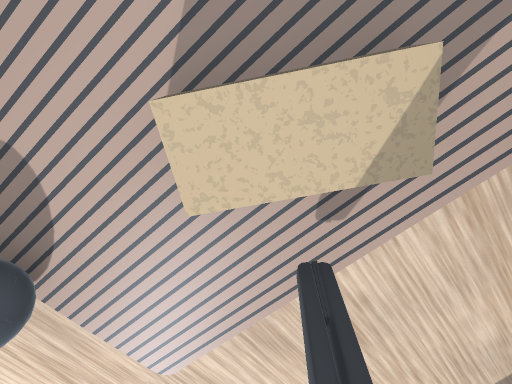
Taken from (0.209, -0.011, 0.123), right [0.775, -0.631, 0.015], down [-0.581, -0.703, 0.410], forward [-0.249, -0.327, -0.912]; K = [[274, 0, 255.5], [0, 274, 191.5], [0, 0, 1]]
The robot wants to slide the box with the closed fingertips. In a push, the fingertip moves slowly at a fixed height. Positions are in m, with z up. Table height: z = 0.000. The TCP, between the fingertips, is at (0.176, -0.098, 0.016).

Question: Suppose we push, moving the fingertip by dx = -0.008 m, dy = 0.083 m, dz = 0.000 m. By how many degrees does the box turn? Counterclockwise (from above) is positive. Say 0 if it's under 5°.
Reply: -27

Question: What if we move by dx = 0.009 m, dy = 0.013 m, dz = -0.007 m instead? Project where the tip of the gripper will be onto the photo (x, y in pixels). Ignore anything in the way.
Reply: (310, 232)

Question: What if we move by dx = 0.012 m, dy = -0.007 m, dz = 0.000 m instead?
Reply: (341, 263)

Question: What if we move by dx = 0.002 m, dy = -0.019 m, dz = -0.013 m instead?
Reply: (330, 270)

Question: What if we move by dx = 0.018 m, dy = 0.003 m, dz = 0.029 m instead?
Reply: (364, 289)

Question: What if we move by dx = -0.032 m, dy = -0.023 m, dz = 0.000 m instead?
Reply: (287, 324)
